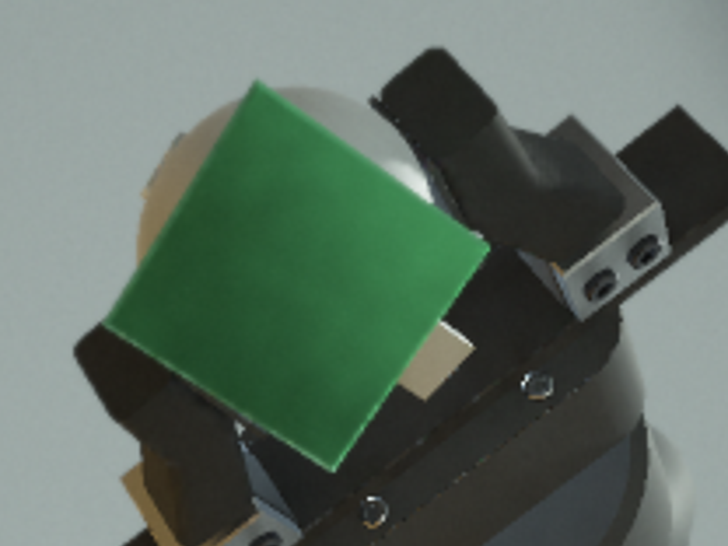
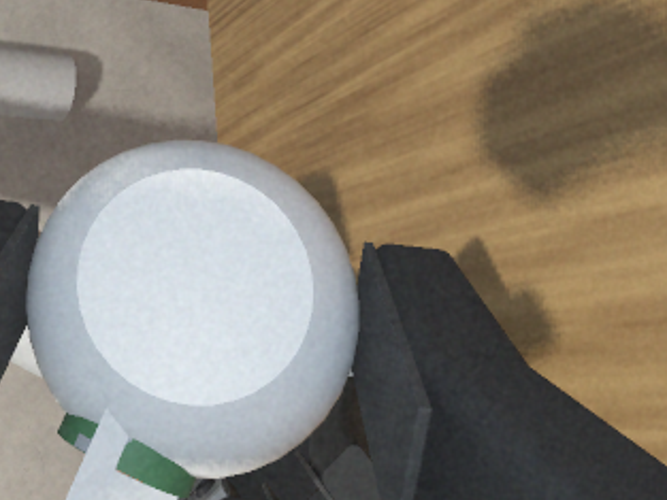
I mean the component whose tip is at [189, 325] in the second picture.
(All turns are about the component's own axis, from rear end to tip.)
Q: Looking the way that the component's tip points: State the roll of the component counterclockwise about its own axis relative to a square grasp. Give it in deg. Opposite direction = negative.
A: -17
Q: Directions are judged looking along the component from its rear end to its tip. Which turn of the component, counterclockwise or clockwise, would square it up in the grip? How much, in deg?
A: 17 degrees counterclockwise
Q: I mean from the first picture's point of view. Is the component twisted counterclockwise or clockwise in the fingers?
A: counterclockwise
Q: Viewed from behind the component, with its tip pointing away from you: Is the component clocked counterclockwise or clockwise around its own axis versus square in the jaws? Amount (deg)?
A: 17 degrees clockwise
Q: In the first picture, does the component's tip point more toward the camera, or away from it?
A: toward
